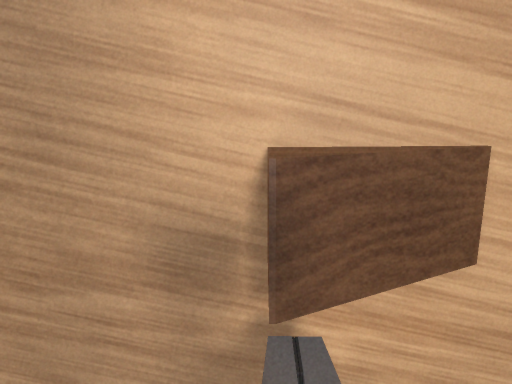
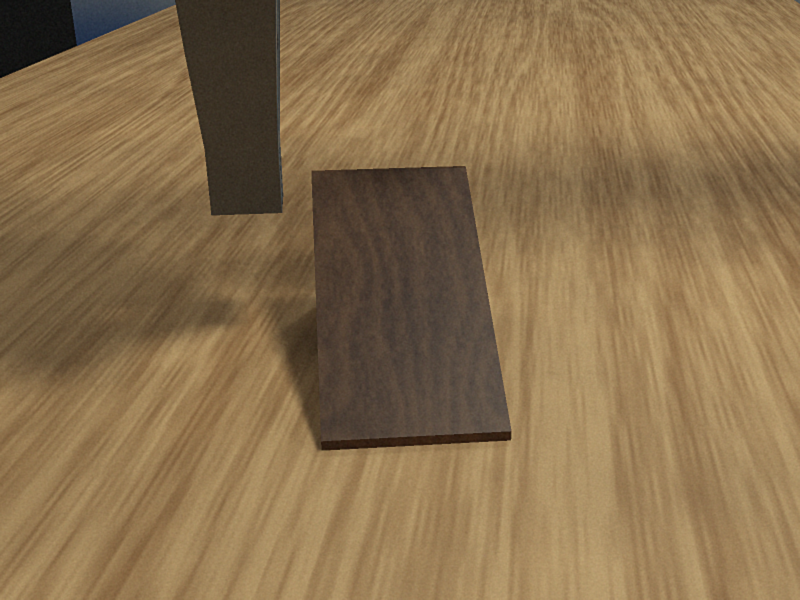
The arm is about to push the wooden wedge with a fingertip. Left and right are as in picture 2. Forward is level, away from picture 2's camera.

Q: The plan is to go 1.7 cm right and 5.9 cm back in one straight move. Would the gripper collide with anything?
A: No.
